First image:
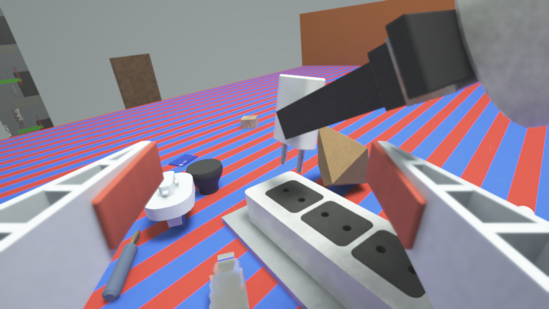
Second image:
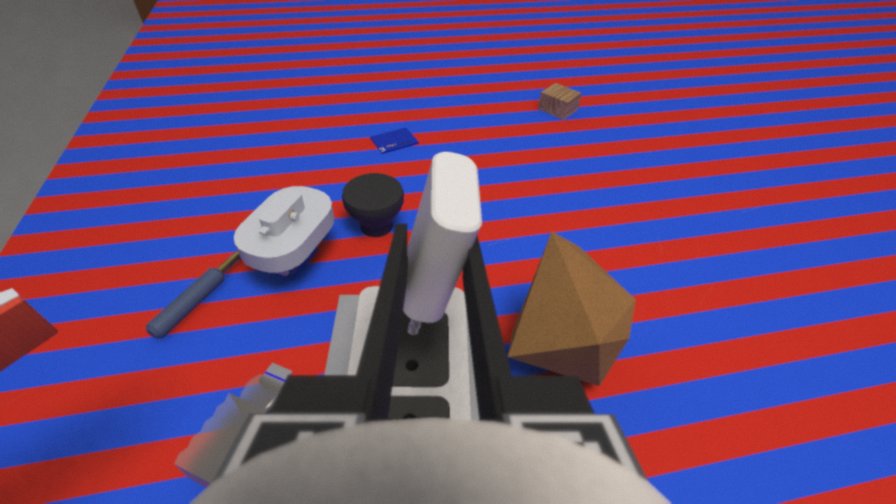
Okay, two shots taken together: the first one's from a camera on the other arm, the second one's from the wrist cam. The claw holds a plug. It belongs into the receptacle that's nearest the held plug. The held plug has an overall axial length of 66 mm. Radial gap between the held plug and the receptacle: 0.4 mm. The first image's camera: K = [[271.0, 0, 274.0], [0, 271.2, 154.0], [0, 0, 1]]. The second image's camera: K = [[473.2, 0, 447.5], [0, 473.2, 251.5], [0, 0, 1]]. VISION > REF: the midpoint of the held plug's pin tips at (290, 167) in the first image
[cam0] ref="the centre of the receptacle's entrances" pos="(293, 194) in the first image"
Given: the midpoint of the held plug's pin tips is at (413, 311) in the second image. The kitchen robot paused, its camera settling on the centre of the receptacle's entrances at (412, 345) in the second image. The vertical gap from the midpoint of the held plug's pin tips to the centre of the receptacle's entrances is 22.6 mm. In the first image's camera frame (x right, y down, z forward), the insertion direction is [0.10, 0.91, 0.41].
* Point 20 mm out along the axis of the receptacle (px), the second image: (411, 318)
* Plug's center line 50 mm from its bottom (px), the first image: (298, 100)
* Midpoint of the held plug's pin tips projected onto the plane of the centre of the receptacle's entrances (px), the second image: (414, 342)

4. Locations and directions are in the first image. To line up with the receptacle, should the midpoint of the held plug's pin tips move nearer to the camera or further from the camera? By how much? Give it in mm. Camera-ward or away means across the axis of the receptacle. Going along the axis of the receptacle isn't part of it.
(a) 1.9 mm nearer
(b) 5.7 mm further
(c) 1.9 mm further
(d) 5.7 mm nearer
a
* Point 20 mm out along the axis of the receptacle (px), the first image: (291, 172)
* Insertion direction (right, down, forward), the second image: [-0.03, 0.70, 0.72]
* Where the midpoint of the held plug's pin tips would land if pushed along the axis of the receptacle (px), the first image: (292, 193)

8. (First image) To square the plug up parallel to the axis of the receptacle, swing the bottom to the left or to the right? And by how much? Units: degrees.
Right, 11°

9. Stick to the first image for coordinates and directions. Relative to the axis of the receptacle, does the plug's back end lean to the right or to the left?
Right

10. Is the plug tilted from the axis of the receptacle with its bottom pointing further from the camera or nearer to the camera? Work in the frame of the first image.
Nearer

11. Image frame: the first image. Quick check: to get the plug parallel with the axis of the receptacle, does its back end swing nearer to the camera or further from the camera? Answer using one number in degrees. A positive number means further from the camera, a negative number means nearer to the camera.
-8

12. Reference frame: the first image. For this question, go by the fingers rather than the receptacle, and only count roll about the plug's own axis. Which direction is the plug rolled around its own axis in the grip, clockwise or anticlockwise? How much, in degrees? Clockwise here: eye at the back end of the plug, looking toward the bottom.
0°

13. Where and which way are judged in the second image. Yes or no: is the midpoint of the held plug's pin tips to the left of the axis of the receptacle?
No

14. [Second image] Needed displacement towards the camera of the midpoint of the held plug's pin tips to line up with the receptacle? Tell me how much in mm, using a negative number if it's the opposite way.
1.7
